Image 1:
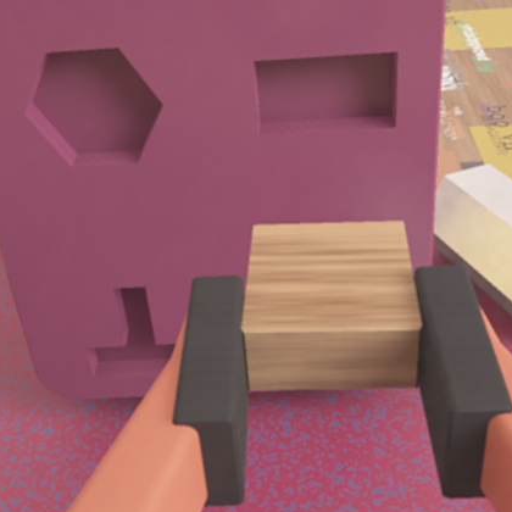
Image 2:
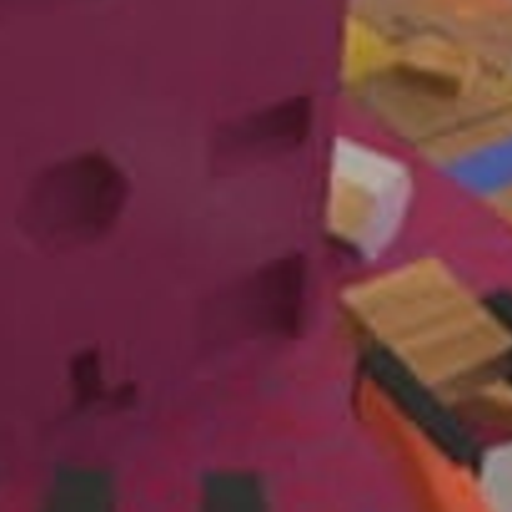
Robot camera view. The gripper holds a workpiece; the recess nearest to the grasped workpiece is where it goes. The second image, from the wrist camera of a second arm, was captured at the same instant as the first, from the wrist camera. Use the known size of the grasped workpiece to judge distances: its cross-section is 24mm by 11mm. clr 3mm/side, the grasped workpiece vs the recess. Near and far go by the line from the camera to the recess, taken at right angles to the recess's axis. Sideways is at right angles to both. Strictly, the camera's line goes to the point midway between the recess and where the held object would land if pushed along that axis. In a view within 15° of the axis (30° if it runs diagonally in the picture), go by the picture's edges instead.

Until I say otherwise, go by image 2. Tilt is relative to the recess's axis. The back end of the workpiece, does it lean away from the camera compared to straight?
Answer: No
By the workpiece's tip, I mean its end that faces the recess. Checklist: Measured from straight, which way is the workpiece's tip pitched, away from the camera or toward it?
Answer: The tip is pitched 2° away from the camera.
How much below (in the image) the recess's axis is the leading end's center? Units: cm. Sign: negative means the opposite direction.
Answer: 0.54
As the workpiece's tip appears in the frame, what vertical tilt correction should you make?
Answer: Tip tilted down
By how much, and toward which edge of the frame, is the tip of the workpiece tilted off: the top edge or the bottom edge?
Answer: 2° toward the top edge
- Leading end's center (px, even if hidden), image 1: (328, 250)
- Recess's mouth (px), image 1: (326, 95)
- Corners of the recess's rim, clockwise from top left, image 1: (253, 61), (397, 51), (396, 127), (259, 135)
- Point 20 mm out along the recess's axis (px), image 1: (331, 134)
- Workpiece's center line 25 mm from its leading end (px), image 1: (331, 346)
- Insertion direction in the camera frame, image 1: [0.01, -0.57, 0.82]
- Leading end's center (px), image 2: (383, 292)
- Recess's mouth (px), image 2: (260, 137)
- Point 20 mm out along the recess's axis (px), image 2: (307, 183)
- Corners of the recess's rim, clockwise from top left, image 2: (207, 128), (312, 91), (308, 146), (207, 185)
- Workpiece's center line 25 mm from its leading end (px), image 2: (456, 371)
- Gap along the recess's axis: 5.27 cm
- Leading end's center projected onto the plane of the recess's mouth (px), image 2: (250, 159)
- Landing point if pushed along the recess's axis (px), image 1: (315, 120)
